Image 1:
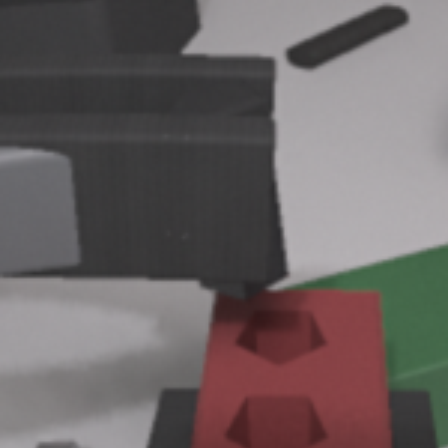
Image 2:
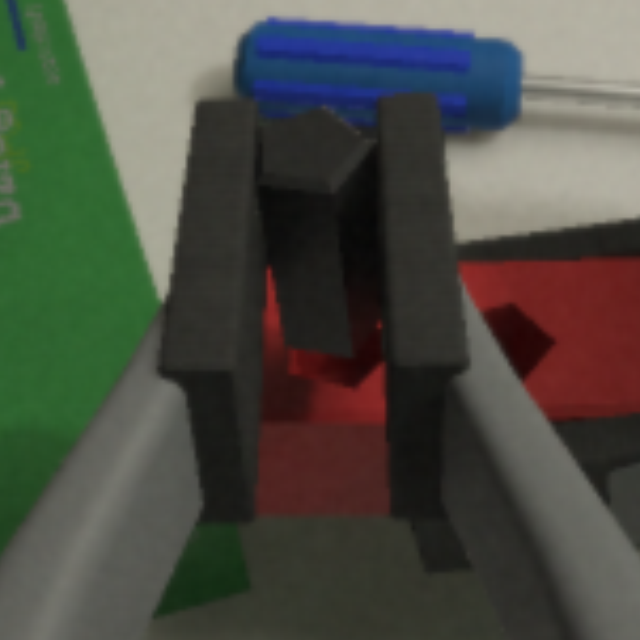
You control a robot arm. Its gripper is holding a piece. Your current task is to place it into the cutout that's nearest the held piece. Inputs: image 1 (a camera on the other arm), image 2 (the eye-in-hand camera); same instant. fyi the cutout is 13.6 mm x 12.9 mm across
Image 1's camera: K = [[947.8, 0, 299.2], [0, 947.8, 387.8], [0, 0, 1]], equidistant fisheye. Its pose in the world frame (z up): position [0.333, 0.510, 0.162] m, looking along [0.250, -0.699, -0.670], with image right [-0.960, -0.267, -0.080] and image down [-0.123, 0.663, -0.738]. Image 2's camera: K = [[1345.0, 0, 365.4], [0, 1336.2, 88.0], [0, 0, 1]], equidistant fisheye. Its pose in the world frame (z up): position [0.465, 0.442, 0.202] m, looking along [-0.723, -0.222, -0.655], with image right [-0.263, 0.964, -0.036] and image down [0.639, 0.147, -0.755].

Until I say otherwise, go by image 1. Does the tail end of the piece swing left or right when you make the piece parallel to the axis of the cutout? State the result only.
right
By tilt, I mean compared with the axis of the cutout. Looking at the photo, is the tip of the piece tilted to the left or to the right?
To the right.
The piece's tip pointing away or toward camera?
toward
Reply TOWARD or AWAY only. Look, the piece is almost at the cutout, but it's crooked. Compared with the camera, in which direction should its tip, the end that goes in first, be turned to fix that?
AWAY
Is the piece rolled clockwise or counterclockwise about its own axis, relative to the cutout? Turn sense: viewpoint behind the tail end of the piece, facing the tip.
counterclockwise
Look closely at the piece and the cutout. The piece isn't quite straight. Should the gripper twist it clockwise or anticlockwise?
clockwise
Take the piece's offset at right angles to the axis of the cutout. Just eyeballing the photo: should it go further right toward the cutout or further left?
It should go further right.
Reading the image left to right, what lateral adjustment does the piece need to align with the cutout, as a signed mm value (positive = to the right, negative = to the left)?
+4.8 mm
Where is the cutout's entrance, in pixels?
[281, 334]
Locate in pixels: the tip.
[244, 278]
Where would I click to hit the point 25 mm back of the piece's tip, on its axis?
[218, 116]
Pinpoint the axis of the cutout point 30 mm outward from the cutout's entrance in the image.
[275, 151]
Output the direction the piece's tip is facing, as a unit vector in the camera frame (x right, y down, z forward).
[0.10, 0.76, 0.65]
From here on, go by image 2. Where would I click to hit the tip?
[331, 320]
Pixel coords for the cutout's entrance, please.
[338, 346]
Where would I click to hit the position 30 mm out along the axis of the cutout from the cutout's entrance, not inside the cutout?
[323, 155]
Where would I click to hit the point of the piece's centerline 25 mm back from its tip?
[310, 164]
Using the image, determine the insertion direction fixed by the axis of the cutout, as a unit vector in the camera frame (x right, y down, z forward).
[0.04, 0.80, 0.60]
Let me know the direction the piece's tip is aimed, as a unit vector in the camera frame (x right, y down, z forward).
[0.06, 0.74, 0.67]
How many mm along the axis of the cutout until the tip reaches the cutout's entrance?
9.9 mm
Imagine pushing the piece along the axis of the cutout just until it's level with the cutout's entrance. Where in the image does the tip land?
[336, 377]
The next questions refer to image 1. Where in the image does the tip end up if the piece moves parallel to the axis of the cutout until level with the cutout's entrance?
[248, 333]
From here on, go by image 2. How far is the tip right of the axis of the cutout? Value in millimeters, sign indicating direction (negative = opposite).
-0.6
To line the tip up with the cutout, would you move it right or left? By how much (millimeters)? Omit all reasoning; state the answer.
right, 0.6 mm
